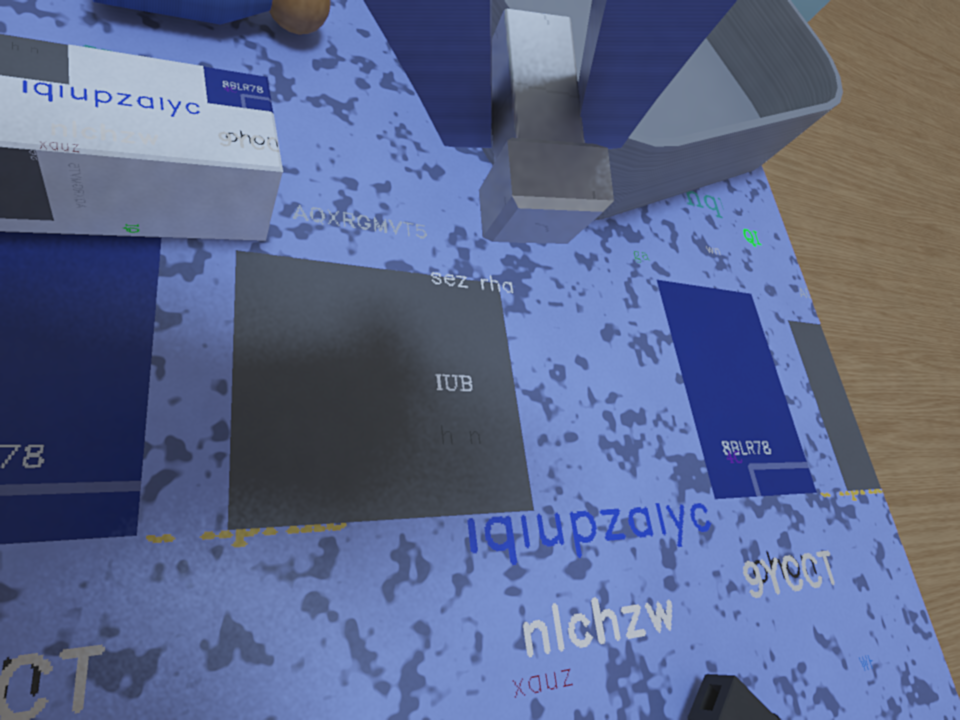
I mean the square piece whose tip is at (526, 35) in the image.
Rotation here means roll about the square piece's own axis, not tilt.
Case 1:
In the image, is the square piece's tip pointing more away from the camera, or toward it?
away
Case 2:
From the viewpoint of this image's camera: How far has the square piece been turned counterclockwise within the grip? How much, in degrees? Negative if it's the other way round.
-17
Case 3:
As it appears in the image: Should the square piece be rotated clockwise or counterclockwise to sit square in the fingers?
counterclockwise
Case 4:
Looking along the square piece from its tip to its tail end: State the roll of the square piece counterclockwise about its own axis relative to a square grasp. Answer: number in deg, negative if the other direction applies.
17
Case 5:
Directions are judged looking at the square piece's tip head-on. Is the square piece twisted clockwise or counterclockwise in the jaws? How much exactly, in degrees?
17° counterclockwise
